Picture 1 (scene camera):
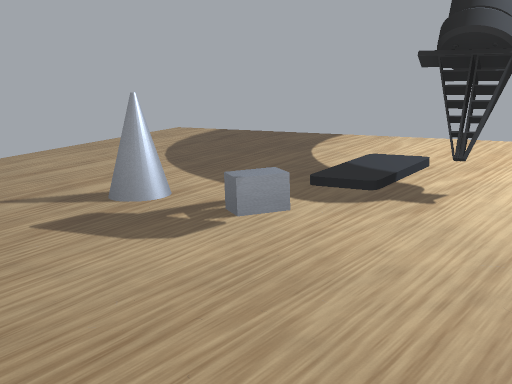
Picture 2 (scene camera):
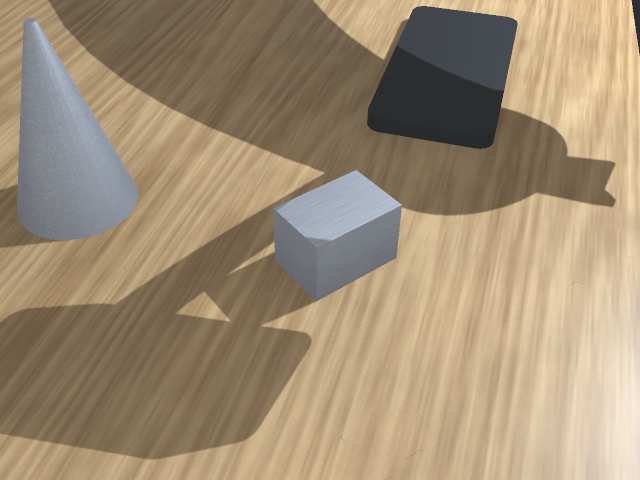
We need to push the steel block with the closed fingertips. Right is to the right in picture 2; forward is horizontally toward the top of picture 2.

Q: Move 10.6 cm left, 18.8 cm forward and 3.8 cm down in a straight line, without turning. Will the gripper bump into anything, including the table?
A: Yes.
